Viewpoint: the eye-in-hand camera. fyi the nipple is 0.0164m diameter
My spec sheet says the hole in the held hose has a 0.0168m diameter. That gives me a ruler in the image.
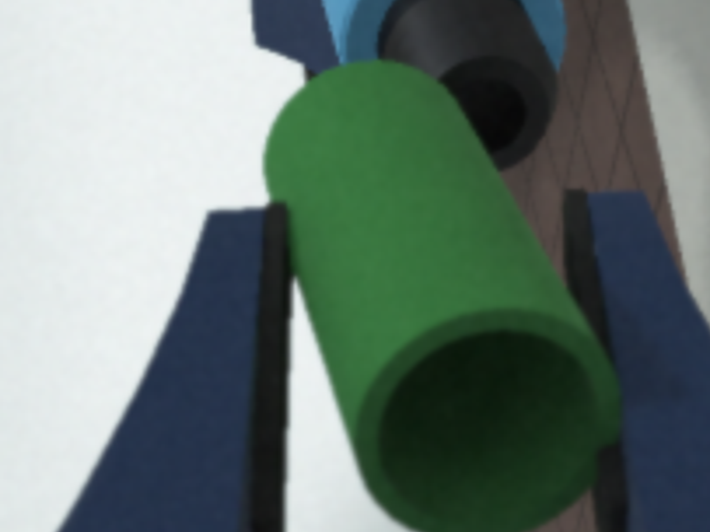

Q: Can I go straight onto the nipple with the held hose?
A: No. Tilt the held hose's rear end 4 degrees to the left and 3 degrees away from the viewer, pivoting on its leading end. Move the held hose 12.0 mm to the right. Then push it straight on.
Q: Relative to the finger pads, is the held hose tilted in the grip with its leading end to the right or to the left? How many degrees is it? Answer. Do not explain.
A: Left, 11 degrees
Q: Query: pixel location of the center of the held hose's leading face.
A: (367, 158)
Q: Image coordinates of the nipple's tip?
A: (484, 116)
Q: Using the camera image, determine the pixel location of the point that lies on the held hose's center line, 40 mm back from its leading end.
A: (459, 363)
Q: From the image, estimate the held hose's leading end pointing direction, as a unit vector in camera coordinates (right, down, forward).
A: [-0.22, -0.46, 0.86]
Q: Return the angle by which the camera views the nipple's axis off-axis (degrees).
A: 29 degrees
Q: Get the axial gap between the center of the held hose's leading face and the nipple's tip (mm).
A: 1.0 mm
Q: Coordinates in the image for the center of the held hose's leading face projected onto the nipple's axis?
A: (486, 121)
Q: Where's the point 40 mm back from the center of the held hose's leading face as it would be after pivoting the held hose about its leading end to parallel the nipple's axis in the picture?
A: (434, 395)
